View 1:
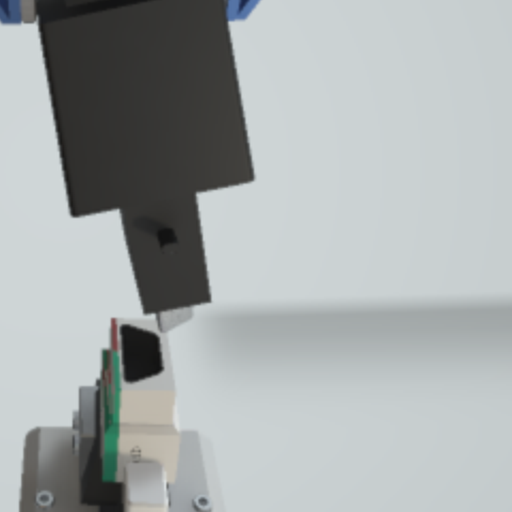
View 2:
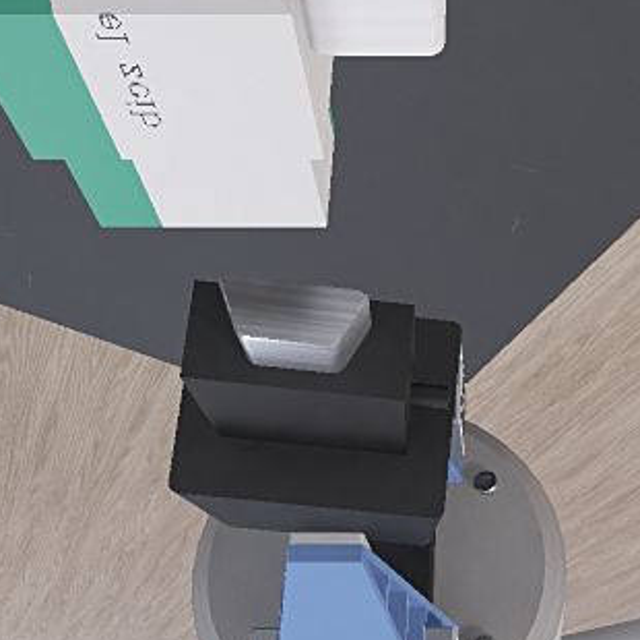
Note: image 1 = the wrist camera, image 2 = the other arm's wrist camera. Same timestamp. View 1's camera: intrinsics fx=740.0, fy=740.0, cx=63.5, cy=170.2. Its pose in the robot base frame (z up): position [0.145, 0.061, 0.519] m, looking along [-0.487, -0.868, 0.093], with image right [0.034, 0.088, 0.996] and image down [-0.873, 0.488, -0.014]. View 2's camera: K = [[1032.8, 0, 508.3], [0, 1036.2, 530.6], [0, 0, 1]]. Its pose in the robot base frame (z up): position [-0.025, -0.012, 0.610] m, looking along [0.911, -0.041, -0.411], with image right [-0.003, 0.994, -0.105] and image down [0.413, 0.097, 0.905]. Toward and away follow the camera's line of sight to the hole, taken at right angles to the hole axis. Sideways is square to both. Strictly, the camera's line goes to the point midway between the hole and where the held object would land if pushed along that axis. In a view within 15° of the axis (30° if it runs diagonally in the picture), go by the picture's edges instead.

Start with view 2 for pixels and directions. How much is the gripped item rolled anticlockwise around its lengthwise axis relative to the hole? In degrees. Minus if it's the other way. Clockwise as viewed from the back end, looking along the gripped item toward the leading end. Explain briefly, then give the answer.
Across its leading end, its midline runs from [219, 303] to [360, 319]
Matched to the hole, that would run from [219, 308] to [360, 314]
So it's rolled about 4° anticlockwise
=> +4
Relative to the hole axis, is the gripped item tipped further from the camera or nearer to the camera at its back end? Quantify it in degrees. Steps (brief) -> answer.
Leading end at [290, 311]
50 mm back along its center line: [331, 446]
If it were straight, that would be at [357, 514]
The difference has a component of 68.6 px further from the camera
At about 6.13 px/mm, that's 68.6 / 6.13 = 11.2 mm
Its back end leans asin(11.2 / 50) = 13° that way, so its leading end points nearer to the camera
=> 13° further
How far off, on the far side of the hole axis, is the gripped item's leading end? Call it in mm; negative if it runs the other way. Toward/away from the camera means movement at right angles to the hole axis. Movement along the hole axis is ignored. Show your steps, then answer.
View 2: leading end at [290, 311], hole at [220, 176]
View 1: leading end at [171, 306], hole at [141, 352]
Let g be the gap along the axis, d the offset away from view 2's camera, and s the offset to the right in view 2
s ≈ 2.0 mm
In view 2 it looks 13.8 mm out along the axis: 0.69 g - 0.72 d + 0.01 s = 13.8
In view 1 it looks 4.6 mm across the axis (right is positive): -0.97 d - 0.23 s = 4.6
Solving: g = 14.5 mm, d = -5.2 mm
=> -5.2
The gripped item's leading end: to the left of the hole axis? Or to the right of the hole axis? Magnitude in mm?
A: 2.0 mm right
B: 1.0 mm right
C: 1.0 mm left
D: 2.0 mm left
A
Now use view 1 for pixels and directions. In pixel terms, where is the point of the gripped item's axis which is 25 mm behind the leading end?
[150, 181]
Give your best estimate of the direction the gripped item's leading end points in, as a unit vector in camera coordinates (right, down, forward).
[0.20, 0.89, 0.40]
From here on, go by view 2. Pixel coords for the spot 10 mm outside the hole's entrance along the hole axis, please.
[247, 248]
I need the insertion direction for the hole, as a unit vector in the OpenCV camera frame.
[0.00, -0.39, -0.92]
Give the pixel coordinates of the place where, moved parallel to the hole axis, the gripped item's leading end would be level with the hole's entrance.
[257, 214]
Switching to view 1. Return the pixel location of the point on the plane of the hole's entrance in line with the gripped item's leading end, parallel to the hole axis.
[165, 366]
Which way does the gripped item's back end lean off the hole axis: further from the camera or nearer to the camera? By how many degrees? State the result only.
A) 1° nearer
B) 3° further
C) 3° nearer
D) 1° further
B
